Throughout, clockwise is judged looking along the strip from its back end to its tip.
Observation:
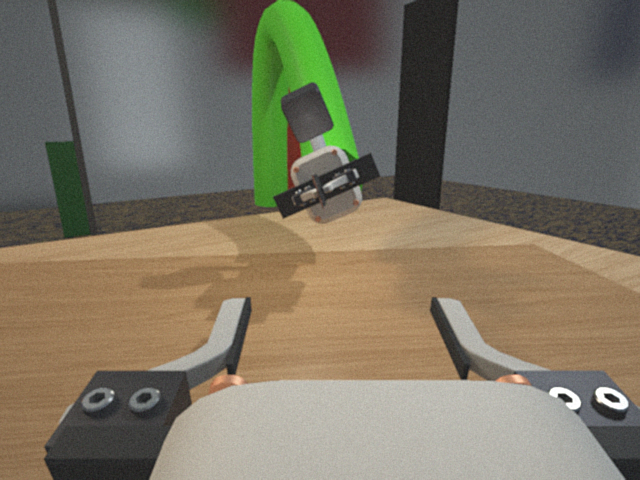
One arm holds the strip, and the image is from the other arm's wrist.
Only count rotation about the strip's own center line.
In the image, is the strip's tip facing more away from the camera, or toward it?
Toward
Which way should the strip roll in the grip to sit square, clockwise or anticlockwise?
Clockwise
